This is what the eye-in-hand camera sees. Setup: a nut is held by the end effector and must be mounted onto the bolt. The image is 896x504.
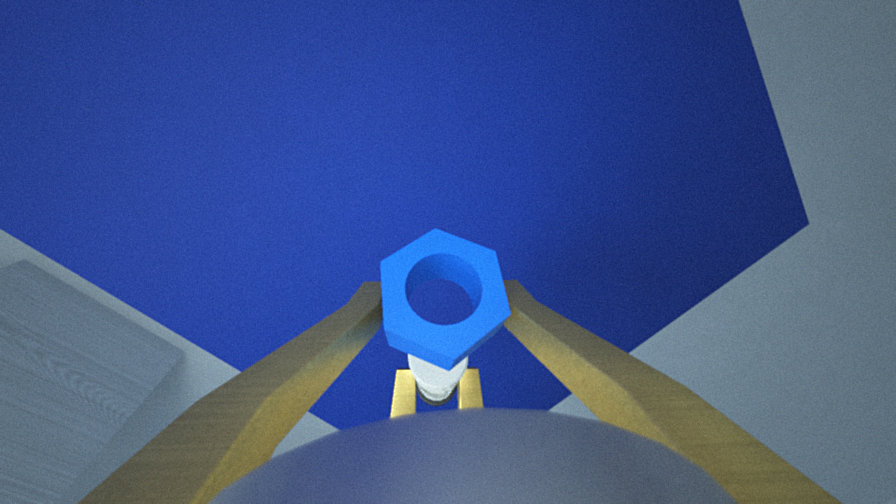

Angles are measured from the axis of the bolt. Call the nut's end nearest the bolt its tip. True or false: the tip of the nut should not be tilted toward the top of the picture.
False
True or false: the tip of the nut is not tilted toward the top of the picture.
True
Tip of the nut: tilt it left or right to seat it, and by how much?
Right by 2°
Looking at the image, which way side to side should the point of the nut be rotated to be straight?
Right
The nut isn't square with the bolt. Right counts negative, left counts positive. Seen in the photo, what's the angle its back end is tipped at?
-2°
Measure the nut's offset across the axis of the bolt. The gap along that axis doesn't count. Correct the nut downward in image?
Yes
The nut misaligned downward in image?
No
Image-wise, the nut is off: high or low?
High
